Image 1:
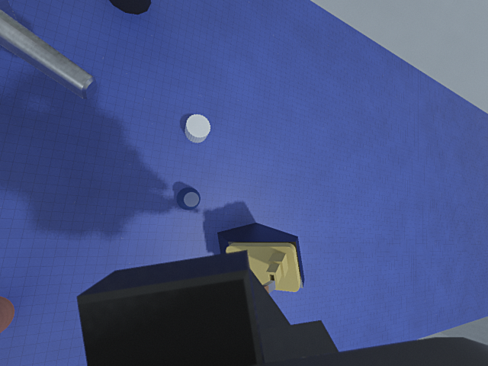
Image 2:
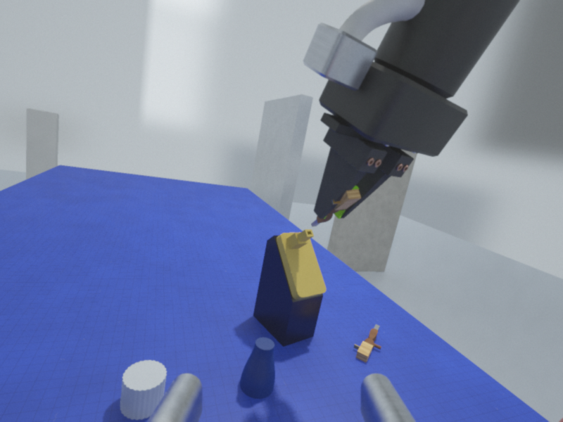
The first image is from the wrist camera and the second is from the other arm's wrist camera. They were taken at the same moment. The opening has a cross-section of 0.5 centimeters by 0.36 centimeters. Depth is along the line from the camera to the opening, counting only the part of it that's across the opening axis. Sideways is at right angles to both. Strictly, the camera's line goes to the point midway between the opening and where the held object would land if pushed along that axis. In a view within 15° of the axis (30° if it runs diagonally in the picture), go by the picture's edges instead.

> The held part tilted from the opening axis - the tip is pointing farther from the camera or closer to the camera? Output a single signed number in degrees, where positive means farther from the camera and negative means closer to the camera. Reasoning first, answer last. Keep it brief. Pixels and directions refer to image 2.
If it were straight, the held part would be seen about 49° from end-on
It's seen about 31° from end-on
Its rear end leans 49 - 31 = 18° closer to the camera, so its tip points farther from the camera
Answer: 18
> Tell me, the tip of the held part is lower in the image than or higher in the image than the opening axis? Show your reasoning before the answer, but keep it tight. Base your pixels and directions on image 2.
Tip at x=313, y=225, opening at x=309, y=232
Gap along the axis ≈ 9.3 mm
Pushed straight in, it lands at x=307, y=229
Its miss has a component of 4.3 px up in the image
Scale that way ≈ 1.05 px/mm
Offset = 4.3 / 1.05 = 4.1 mm
Answer: Higher
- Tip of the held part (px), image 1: x=273, y=284
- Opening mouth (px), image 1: x=271, y=278
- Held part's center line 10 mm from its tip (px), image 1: x=267, y=288
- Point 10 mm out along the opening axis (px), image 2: x=316, y=228
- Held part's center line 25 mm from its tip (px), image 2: x=325, y=216
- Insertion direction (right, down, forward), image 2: [-0.56, 0.45, 0.70]
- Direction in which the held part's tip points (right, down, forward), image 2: [-0.32, 0.36, 0.88]
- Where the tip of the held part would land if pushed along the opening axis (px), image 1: x=276, y=276
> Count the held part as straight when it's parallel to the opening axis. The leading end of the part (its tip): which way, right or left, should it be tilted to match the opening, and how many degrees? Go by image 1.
Left, 13°
